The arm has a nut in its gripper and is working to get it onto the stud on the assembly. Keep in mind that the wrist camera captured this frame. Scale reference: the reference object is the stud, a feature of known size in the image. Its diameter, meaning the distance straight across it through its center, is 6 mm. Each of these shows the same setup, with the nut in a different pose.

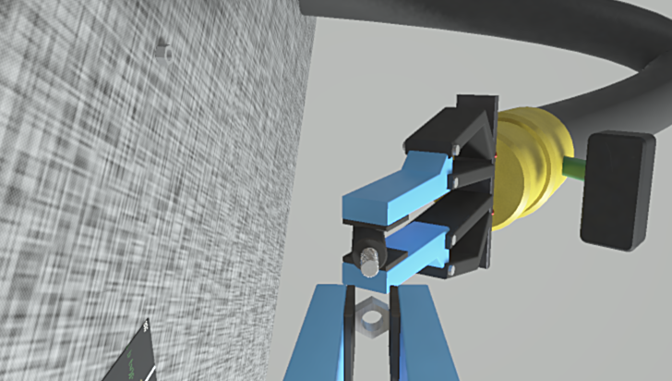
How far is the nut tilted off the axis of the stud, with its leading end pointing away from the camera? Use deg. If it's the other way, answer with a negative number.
1
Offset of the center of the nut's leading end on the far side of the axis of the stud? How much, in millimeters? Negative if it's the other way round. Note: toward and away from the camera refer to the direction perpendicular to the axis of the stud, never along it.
6.4
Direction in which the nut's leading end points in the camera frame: [-0.07, -0.17, 0.98]

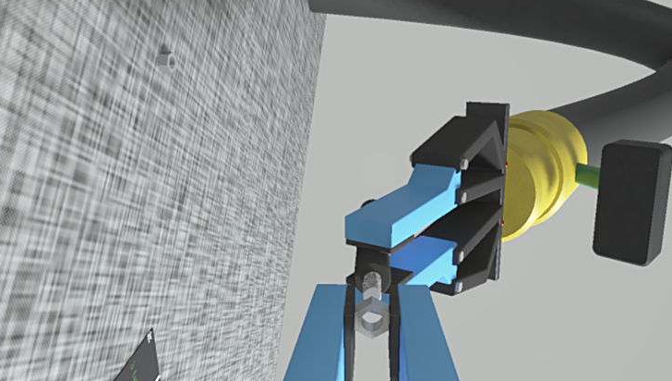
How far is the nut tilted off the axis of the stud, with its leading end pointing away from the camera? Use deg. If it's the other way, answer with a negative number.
0
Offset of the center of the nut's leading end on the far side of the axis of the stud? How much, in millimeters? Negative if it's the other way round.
0.0
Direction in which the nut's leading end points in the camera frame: [-0.01, -0.21, 0.98]

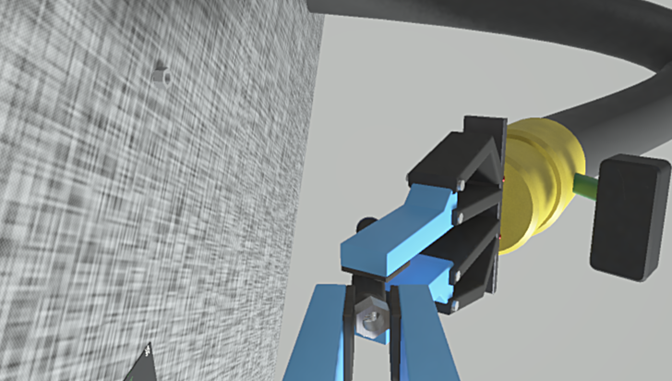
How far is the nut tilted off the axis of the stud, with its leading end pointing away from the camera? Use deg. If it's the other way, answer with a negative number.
-3
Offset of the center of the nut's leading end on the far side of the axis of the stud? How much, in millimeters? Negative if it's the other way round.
-10.5
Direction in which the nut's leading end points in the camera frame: [-0.19, -0.27, 0.94]

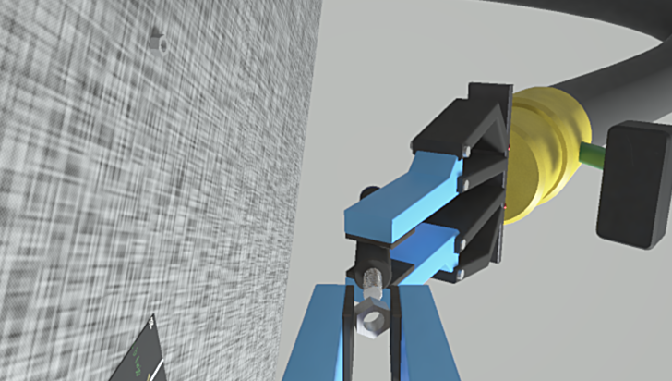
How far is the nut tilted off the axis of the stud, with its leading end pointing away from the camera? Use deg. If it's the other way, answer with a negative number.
0
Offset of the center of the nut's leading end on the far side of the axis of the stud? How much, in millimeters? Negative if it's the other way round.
1.1
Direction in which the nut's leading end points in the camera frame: [-0.26, -0.27, 0.93]

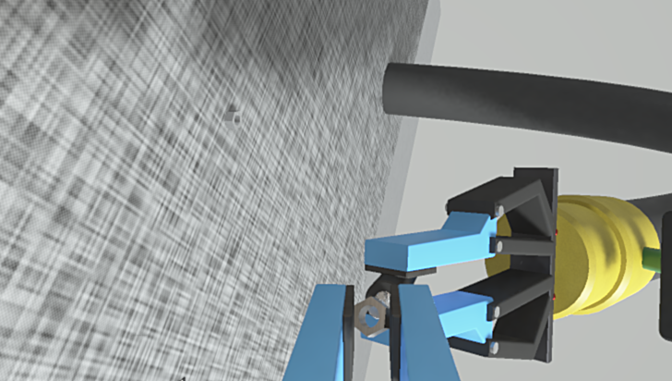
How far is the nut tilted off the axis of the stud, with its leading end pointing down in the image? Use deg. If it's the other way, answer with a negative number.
17
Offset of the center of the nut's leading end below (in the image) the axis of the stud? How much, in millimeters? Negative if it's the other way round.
1.5
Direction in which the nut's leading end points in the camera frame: [0.33, 0.32, 0.89]

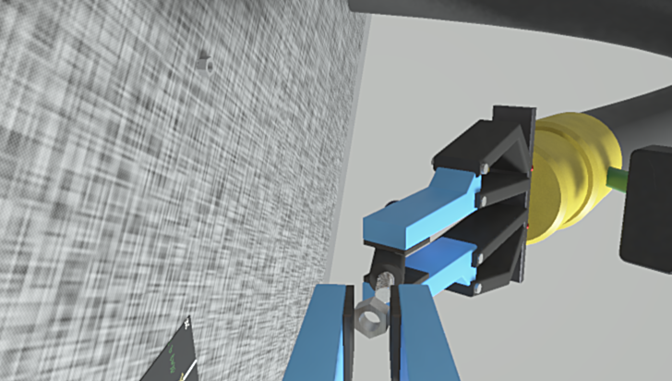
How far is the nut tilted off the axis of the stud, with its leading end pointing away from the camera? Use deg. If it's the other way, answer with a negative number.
-3
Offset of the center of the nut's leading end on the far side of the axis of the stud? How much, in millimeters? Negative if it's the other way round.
-3.6
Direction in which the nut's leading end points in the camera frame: [0.26, -0.23, 0.94]

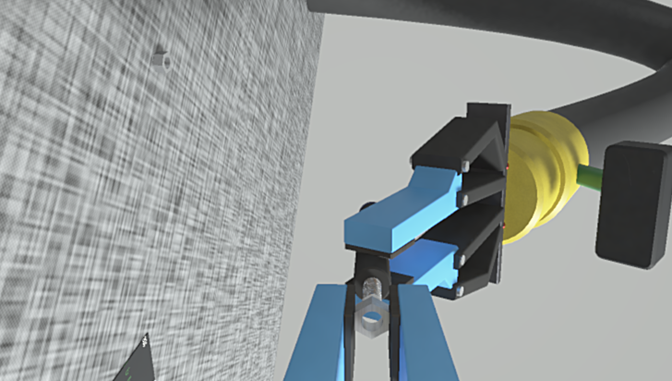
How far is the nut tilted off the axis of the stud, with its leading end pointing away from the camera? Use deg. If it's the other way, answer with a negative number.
0
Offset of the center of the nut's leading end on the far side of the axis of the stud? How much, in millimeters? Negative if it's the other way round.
0.0
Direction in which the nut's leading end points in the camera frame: [-0.01, -0.21, 0.98]

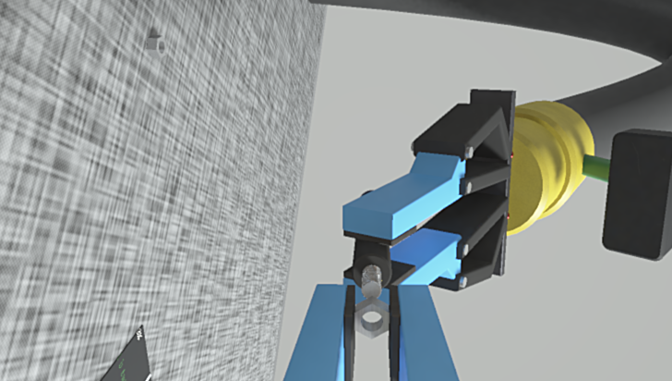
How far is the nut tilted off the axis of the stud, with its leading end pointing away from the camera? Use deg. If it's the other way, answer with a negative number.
-1
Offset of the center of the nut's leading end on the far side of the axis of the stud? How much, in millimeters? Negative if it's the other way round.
6.9
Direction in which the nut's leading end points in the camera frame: [-0.01, -0.22, 0.97]
